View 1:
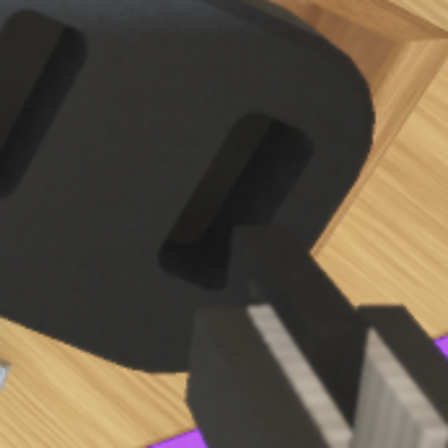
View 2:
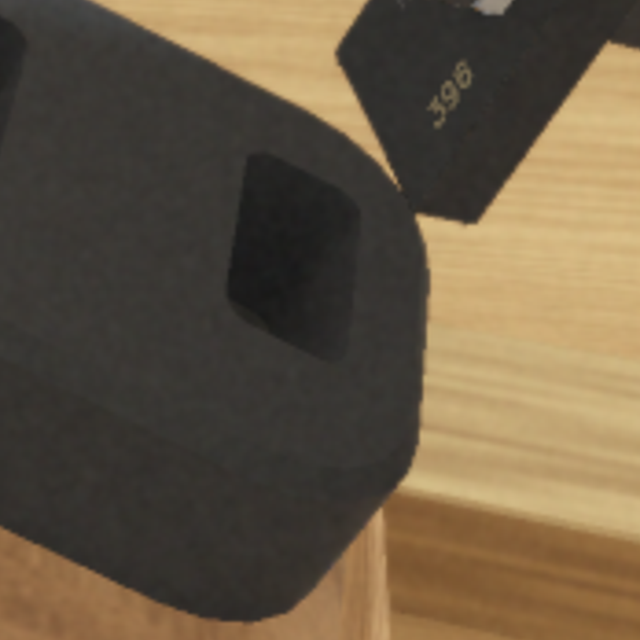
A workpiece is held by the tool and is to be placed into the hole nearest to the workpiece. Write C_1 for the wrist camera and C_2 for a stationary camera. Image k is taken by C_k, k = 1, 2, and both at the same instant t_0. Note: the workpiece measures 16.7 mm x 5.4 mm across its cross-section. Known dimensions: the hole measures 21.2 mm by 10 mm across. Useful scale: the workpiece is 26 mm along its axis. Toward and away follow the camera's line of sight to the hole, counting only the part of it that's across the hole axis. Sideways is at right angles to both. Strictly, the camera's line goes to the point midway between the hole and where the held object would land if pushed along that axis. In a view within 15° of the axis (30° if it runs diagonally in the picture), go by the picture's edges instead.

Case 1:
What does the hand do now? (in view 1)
Roll the workpiece 25° clockwise, as seen from its rear end. Shift the workpiece 2.0 mm right and 4.4 mm up in the image. Then slide it straight in.
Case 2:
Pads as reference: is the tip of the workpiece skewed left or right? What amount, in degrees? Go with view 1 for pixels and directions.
Hard to tell from this view: somewhere between 15° left and 16° right. A closer look or another angle would help.
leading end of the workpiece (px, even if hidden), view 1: [249, 296]
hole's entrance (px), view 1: [234, 203]
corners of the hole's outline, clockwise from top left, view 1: [245, 105], [322, 139], [223, 296], [149, 265]
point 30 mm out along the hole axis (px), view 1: [320, 321]
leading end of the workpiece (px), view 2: [399, 142]
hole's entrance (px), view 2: [295, 253]
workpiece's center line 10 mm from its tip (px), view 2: [473, 34]
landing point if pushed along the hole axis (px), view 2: [289, 292]
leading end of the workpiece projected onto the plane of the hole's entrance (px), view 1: [211, 239]
